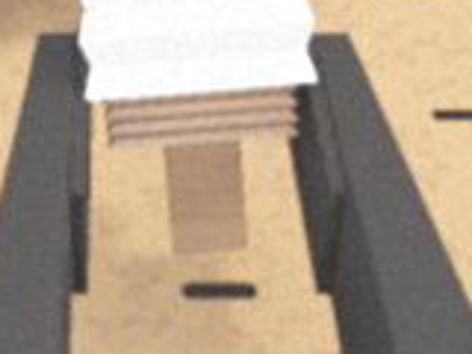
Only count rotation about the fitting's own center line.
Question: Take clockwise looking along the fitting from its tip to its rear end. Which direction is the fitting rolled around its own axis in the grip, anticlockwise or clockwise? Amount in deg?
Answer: 1° anticlockwise
